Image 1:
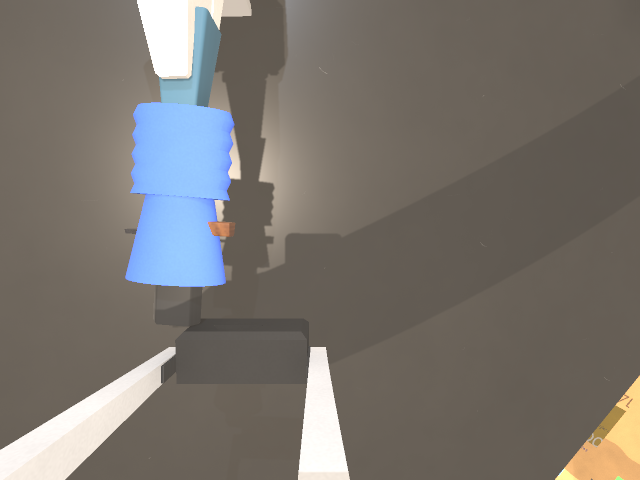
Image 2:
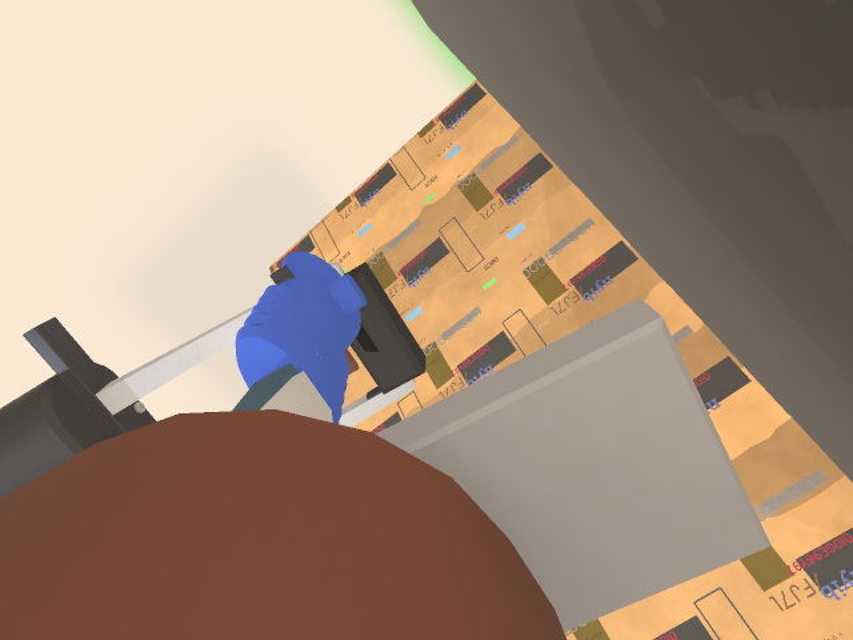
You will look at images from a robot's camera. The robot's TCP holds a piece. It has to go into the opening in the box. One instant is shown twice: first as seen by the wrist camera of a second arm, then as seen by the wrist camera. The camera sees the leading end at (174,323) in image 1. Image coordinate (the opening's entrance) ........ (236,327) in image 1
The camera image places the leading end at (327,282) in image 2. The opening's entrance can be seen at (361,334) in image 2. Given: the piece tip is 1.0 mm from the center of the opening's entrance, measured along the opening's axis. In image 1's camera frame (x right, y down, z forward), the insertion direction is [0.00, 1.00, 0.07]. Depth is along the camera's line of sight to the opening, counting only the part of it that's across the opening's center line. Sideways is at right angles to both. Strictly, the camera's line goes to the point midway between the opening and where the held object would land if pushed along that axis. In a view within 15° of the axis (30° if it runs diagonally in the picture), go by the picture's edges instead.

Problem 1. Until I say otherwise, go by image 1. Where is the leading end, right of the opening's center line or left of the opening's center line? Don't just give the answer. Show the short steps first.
Leading end at (174,323), opening at (236,327)
Gap along the axis ≈ 1.0 mm
Pushed straight in, it lands at (174,326)
Its miss has a component of 62.3 px left
Scale that way ≈ 2.92 px/mm
Offset = 62.3 / 2.92 = 21.3 mm
So: Left
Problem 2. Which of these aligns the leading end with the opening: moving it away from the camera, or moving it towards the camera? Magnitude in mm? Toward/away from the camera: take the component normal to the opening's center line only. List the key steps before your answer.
Image 1: leading end at (174,323), opening at (236,327)
Image 2: leading end at (327,282), opening at (361,334)
Let g be the gap along the axis, d the offset away from image 1's camera, and s the offset to the right in image 1
s ≈ -21.3 mm
In image 1 it looks 3.1 mm out along the axis: 0.95 g + 0.32 d + 0.03 s = 3.1
In image 2 it looks -14.1 mm out along the axis: 0.38 g - 0.86 d + 0.34 s = -14.1
Solving: g = 1.1 mm, d = 8.5 mm
So: 8.5 mm towards
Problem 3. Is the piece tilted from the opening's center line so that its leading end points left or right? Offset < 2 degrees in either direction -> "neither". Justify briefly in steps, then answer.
Leading end at (174,323)
50 mm back along its center line: (181,186)
If it were straight, that would be at (170,185)
The difference has a component of 11.2 px right
At about 3.07 px/mm, that's 11.2 / 3.07 = 3.6 mm
Its back end leans asin(3.6 / 50) = 4° that way, so its leading end points left
So: Left
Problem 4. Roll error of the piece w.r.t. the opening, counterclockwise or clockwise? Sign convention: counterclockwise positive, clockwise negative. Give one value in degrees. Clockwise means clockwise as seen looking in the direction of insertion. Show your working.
Across its leading end, its midline runs from (152,321) to (196,325)
Matched to the opening, that would run from (152,321) to (196,325)
So it's rolled about 0°
So: 0
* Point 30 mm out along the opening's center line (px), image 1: (235,245)
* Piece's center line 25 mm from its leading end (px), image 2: (317,308)
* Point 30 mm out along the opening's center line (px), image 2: (350,369)
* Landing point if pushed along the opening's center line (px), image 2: (328,281)
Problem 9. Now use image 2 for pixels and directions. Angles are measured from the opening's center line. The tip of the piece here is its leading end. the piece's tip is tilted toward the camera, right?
yes
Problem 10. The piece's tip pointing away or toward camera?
toward
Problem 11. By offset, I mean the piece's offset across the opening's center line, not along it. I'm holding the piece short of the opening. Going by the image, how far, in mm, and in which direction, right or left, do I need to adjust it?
18.5 mm, right
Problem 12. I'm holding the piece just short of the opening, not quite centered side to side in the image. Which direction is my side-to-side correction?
Rightward.
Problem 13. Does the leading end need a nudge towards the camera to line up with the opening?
No
